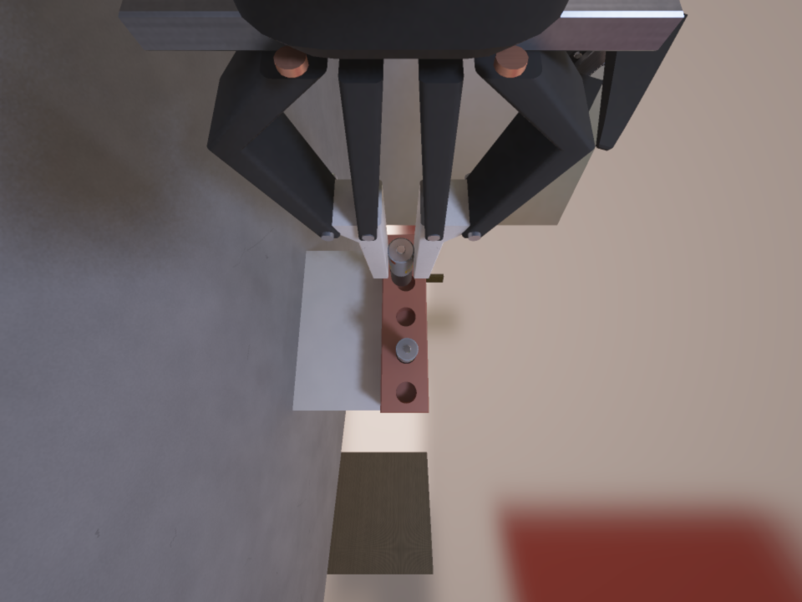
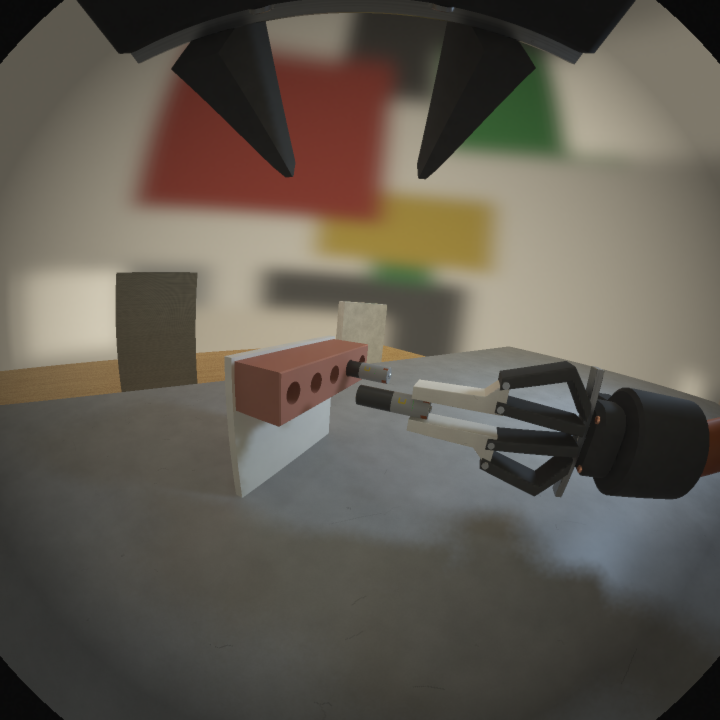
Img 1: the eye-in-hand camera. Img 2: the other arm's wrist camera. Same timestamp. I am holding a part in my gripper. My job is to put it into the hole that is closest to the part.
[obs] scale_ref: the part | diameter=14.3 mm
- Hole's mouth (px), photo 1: [405, 282]
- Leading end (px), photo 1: [401, 276]
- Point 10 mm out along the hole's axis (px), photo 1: [406, 278]
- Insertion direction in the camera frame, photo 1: [0.00, 0.25, 0.97]
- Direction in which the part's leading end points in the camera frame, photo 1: [0.01, 0.20, 0.98]
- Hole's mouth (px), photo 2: [316, 382]
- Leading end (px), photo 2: [358, 394]
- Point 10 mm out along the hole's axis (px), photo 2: [328, 385]
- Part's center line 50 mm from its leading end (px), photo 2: [429, 409]
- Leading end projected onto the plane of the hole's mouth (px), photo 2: [320, 385]
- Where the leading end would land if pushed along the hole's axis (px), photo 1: [401, 289]
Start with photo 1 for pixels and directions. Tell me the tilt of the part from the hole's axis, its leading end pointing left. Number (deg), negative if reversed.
0
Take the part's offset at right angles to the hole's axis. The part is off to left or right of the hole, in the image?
Left
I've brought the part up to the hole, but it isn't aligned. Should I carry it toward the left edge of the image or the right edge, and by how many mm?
The right edge, 3.3 mm
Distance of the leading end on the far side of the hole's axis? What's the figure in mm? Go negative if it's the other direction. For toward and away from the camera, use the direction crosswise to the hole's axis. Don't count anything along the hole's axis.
-6.1
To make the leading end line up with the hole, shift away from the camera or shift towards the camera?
Away
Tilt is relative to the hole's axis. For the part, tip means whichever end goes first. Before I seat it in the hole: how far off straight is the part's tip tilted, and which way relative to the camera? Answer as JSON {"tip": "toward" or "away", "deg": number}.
{"tip": "away", "deg": 3}
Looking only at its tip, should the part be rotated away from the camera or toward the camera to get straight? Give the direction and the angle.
Toward the camera, 3°
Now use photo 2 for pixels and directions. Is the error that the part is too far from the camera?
Yes
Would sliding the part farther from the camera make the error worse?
Yes
